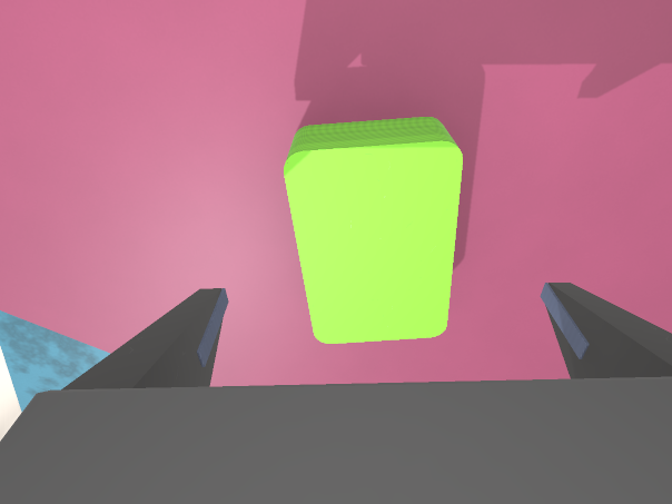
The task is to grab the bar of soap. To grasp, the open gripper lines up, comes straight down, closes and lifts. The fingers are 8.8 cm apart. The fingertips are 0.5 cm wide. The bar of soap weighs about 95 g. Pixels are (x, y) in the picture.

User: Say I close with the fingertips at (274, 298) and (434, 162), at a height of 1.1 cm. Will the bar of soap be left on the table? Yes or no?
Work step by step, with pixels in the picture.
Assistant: Way in: a finger hits the bar of soap at (439, 172).
Answer: Yes
